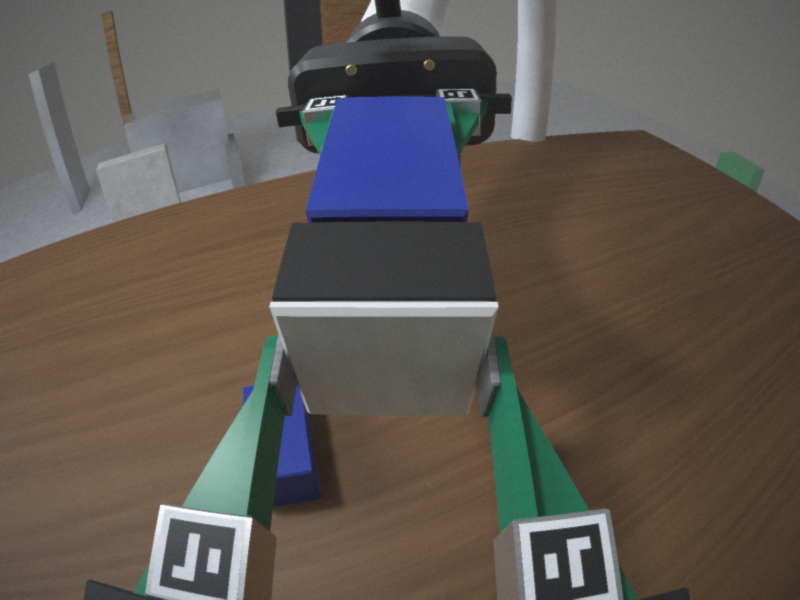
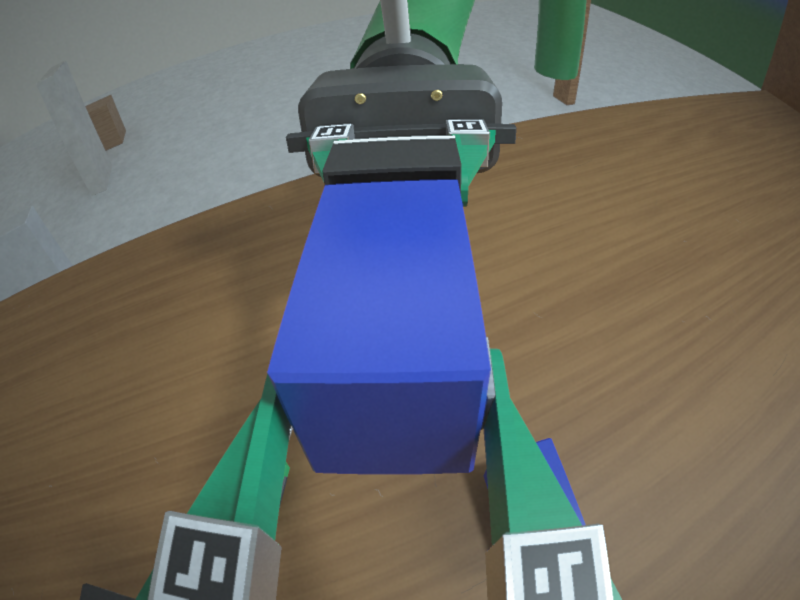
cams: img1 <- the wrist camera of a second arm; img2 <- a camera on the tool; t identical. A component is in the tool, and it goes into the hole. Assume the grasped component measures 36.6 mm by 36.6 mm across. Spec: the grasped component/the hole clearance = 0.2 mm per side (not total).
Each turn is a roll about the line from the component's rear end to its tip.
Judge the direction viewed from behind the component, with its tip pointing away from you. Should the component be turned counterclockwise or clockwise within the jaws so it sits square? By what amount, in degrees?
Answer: clockwise, 4 degrees

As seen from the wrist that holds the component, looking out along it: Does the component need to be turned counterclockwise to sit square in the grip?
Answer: no

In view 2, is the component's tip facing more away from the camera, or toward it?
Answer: away

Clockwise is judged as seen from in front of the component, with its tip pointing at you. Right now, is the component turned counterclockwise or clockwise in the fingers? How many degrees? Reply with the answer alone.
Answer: clockwise, 4 degrees

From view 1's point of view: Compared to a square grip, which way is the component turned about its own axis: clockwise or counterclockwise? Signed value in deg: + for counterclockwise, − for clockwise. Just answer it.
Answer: -4
